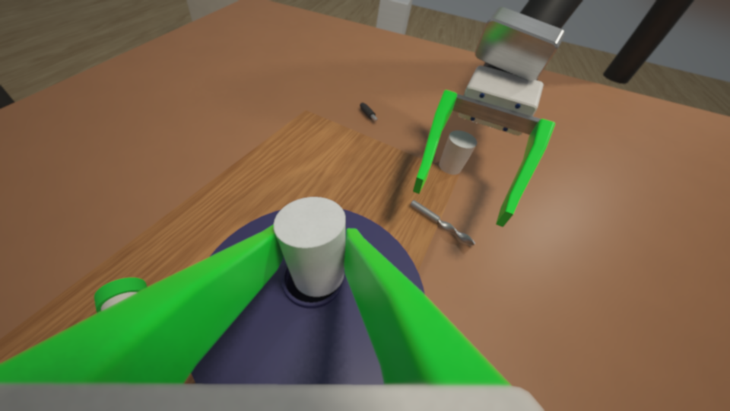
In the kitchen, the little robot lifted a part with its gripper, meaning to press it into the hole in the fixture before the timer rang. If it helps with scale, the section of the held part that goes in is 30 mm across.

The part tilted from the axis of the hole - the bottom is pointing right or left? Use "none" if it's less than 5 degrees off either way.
Right
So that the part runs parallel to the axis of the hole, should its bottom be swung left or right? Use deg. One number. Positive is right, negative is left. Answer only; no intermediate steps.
-7
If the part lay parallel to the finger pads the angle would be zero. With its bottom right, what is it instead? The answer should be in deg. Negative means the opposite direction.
7
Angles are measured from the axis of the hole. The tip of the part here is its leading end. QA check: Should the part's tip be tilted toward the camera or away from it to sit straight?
The tip should be tilted 7° away from the camera.
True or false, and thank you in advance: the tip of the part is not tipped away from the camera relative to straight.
True
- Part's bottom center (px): [319, 274]
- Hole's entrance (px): [312, 275]
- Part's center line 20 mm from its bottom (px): [315, 250]
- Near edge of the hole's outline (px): [311, 302]
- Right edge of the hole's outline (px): [340, 275]
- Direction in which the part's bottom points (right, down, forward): [-0.01, 0.74, 0.67]
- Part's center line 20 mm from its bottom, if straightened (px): [319, 254]
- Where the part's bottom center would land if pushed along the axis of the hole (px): [319, 276]
